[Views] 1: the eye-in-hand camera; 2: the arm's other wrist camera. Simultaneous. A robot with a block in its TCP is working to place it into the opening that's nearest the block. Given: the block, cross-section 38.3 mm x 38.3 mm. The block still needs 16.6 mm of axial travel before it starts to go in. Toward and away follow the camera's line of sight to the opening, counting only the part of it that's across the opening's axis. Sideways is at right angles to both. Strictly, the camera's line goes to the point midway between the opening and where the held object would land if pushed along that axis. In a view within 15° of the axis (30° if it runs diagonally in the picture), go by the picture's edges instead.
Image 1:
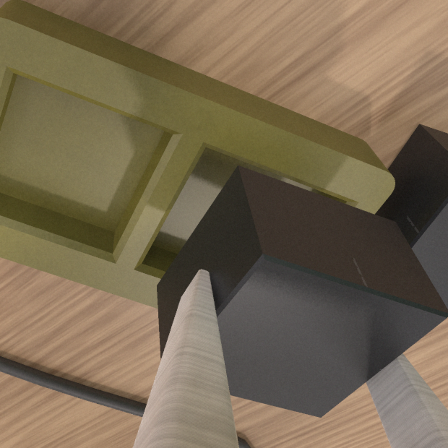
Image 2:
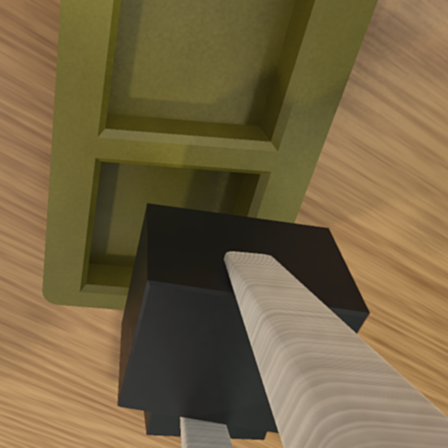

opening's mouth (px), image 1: (240, 237)
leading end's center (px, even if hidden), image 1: (268, 253)
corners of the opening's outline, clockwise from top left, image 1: (206, 150), (349, 205), (268, 310), (141, 267)
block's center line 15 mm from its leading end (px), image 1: (283, 305)
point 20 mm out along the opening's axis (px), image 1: (253, 290)
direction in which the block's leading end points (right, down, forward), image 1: [0.02, -0.62, 0.79]
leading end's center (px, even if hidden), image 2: (213, 278)
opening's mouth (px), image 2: (167, 237)
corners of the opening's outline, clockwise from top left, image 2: (101, 164), (262, 177), (223, 299), (86, 288)
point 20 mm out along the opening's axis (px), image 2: (179, 286)
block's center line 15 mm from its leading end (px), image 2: (221, 326)
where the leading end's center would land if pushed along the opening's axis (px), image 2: (200, 238)
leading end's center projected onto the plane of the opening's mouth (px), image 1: (255, 212)
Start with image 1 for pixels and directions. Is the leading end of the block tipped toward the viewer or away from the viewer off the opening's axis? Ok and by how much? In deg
6° toward
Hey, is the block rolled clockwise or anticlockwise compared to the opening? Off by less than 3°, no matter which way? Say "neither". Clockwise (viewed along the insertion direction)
neither
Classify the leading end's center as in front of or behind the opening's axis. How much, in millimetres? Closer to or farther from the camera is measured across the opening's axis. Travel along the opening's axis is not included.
6.7 mm in front
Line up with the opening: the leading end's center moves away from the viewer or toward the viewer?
away
